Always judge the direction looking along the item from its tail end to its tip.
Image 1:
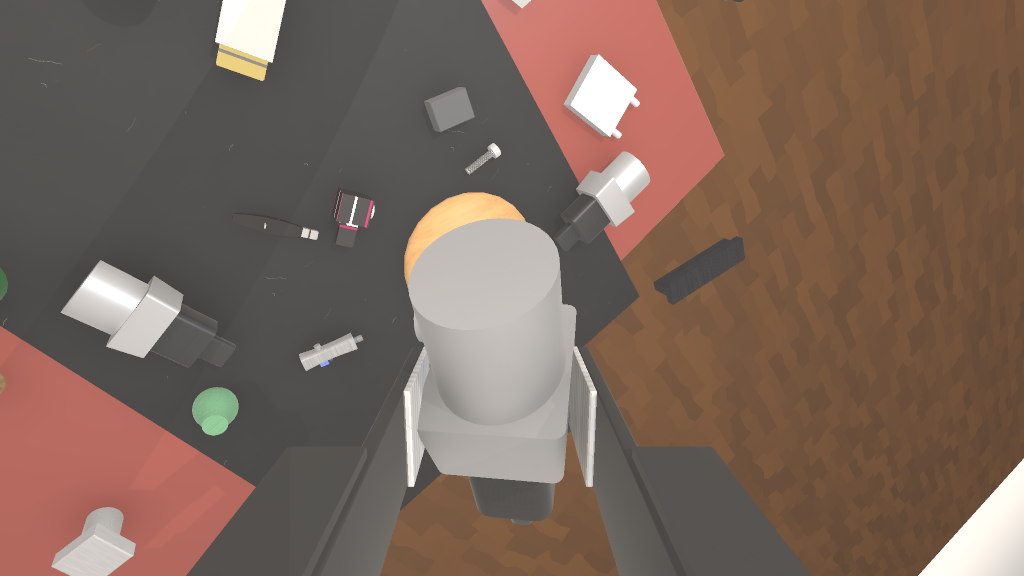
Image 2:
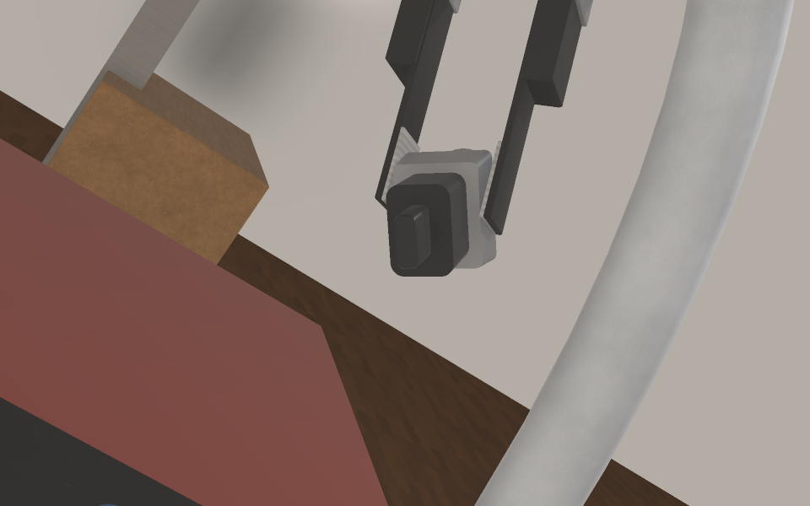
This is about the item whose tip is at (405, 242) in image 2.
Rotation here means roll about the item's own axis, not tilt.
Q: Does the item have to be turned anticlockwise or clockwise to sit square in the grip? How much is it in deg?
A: anticlockwise, 9 degrees

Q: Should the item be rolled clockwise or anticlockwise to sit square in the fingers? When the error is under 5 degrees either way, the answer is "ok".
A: anticlockwise
